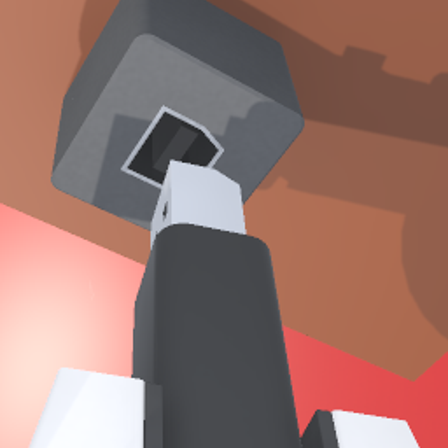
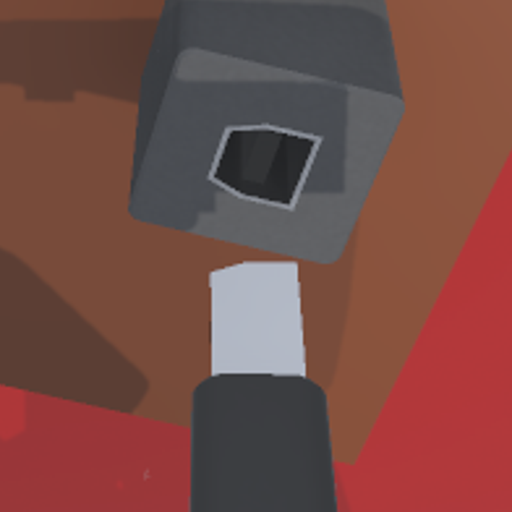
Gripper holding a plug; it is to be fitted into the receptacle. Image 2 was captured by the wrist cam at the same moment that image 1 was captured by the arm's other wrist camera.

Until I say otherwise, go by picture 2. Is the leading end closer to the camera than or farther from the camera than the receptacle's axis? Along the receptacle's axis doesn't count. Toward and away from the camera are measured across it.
farther

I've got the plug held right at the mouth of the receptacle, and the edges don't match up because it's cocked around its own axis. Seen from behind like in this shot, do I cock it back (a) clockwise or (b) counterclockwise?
a

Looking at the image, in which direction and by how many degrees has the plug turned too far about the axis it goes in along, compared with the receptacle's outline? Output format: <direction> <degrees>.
counterclockwise 16
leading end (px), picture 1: [196, 198]
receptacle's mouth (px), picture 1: [175, 155]
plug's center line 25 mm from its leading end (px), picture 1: [206, 391]
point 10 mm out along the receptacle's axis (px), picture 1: [178, 207]
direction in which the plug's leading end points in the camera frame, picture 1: [-0.01, -0.62, 0.79]
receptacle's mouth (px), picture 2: [262, 163]
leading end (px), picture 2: [254, 293]
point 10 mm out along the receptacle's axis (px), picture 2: [264, 249]
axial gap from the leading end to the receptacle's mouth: 12.1 mm
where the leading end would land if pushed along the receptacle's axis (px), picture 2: [252, 186]
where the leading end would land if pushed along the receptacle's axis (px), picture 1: [190, 135]
